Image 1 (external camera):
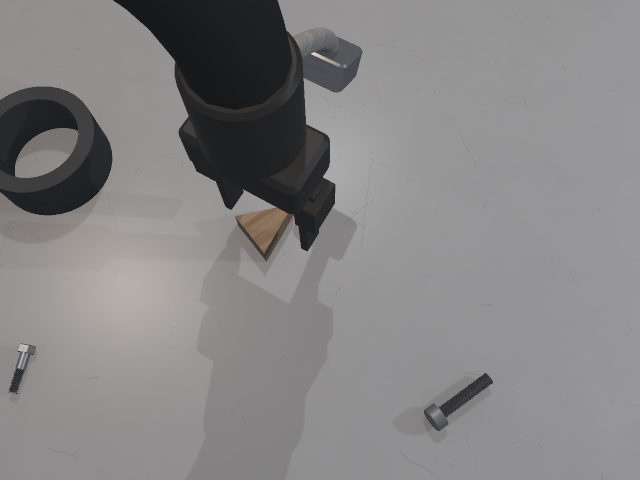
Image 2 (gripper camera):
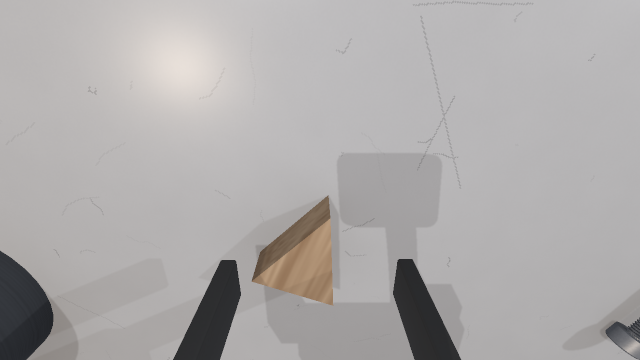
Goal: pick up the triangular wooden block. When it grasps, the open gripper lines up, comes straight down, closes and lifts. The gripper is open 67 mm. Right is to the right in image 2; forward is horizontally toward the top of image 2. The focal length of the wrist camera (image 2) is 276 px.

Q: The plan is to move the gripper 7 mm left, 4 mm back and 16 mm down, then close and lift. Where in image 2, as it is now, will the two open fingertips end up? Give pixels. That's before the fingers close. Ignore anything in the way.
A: (235, 258) and (371, 257)

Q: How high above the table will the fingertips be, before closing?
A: 14 mm

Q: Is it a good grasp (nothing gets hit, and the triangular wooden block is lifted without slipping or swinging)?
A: Yes.
